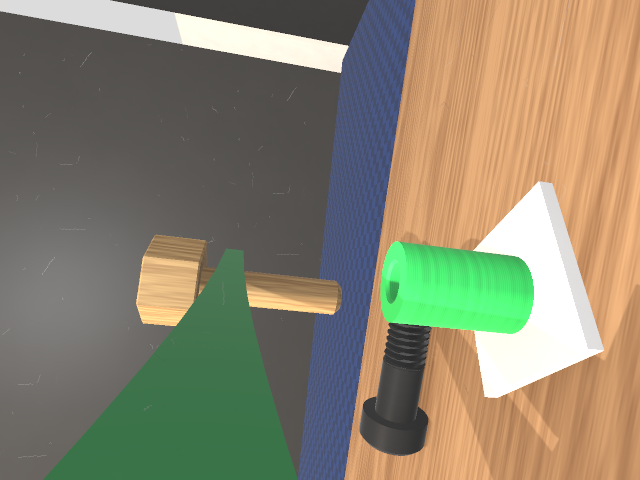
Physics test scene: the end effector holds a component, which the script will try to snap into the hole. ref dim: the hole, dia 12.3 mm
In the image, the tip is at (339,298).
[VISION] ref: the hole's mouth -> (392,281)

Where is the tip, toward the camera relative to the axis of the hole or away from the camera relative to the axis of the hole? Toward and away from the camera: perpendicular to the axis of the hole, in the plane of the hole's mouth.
away
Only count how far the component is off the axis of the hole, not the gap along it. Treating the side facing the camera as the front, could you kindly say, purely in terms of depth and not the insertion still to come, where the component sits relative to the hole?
Behind it
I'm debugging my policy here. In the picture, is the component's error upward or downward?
Downward
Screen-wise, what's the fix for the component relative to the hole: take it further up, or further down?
Take it further up on the screen.
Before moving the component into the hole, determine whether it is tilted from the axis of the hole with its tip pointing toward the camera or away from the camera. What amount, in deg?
0°
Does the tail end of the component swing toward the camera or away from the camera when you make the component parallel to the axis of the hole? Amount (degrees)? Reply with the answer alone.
0°
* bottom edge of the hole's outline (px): (390,300)
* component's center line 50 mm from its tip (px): (181,281)
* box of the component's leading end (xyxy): [336, 286, 341, 309]
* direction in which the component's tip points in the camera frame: [0.98, 0.12, 0.16]
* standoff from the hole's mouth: 15.7 mm
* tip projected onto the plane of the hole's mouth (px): (385,302)
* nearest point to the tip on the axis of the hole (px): (344,276)
